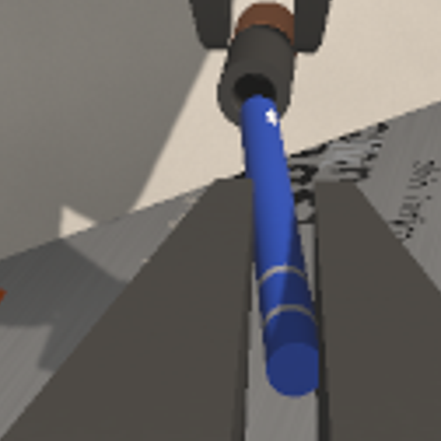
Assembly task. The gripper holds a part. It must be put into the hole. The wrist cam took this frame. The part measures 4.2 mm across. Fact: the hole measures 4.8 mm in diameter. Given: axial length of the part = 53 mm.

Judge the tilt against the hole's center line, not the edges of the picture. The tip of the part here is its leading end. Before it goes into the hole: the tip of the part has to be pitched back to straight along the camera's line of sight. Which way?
Toward the lens

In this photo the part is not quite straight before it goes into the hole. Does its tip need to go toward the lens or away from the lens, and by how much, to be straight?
Toward the lens, 2°

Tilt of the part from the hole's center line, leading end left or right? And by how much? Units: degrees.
Left, 7°

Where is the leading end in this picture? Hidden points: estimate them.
x=258, y=115

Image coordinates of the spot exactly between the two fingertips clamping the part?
x=283, y=210

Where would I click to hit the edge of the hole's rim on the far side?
x=249, y=114

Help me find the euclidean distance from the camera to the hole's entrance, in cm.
16.1 cm

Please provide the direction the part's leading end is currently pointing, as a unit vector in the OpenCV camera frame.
[-0.07, -0.16, 0.98]

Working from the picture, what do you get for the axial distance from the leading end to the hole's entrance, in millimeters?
5.8 mm

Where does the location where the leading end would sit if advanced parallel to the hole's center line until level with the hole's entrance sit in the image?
x=261, y=96
